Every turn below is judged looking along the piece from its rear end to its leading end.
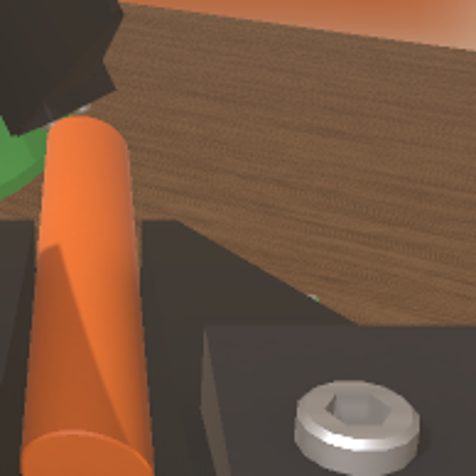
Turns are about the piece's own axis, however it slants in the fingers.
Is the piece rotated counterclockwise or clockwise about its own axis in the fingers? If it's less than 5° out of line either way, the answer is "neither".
clockwise

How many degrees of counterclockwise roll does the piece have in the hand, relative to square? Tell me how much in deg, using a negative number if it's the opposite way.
-22
